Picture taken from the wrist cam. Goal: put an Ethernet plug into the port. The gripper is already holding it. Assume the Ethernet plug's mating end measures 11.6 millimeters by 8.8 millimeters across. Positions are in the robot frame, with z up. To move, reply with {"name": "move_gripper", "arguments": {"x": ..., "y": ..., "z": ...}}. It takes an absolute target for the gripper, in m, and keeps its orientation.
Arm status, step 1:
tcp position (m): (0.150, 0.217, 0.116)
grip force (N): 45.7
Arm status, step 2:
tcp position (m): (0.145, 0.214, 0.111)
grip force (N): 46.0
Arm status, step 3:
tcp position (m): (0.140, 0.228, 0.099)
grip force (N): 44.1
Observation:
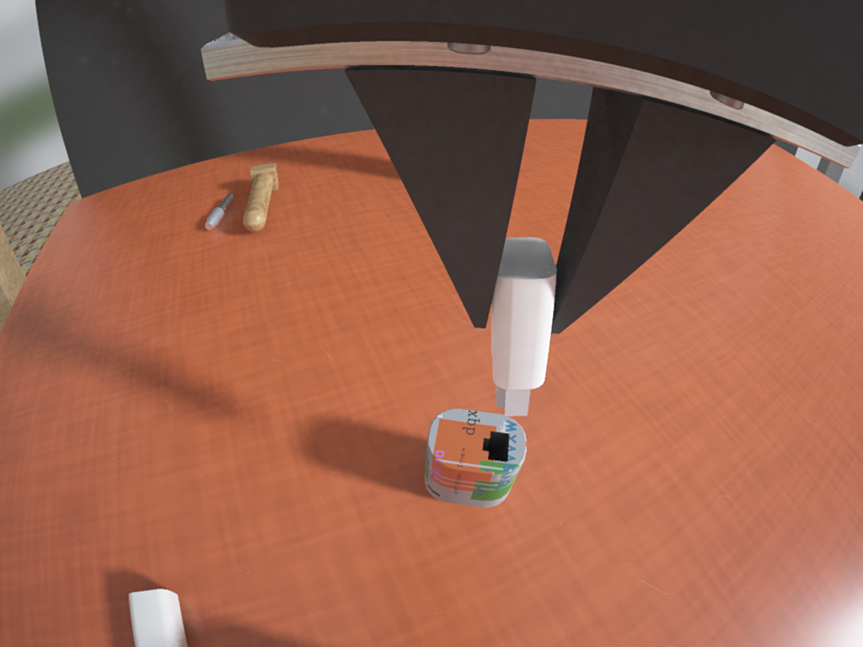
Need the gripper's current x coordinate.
0.140 m
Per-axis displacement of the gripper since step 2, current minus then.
(-0.005, 0.014, -0.012)
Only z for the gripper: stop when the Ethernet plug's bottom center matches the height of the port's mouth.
{"name": "move_gripper", "arguments": {"x": 0.140, "y": 0.228, "z": 0.071}}
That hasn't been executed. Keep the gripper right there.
{"name": "move_gripper", "arguments": {"x": 0.140, "y": 0.228, "z": 0.099}}
